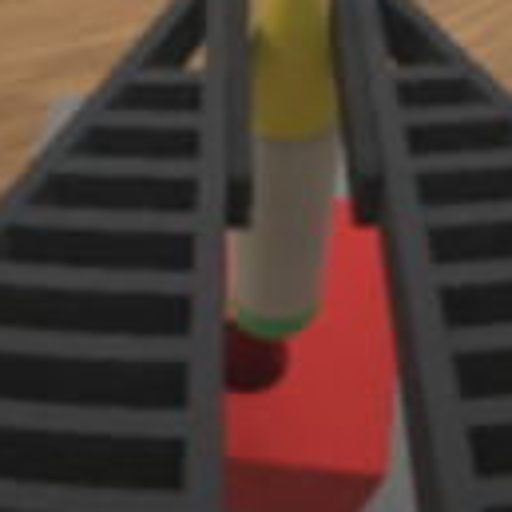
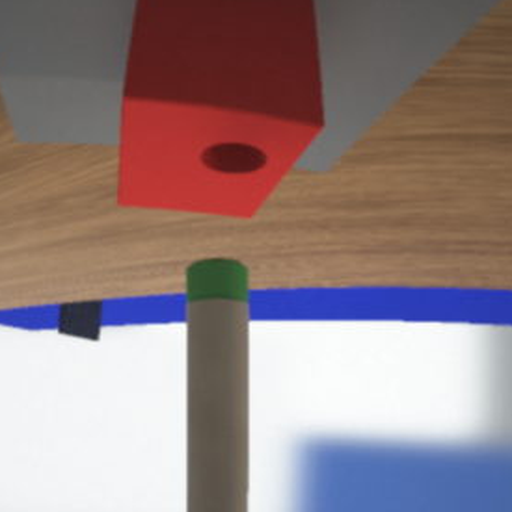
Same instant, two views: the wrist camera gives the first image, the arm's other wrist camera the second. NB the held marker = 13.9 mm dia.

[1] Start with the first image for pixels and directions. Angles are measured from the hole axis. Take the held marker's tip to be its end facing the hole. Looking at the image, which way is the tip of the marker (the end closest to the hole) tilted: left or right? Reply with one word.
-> right

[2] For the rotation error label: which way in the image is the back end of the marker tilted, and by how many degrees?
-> Left, 3°

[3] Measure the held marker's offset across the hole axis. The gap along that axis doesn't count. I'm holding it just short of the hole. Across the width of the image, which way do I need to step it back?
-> To the left.

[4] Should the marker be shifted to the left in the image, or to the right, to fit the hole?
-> It should be shifted to the left.

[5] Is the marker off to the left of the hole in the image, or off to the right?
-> It's off to the right.
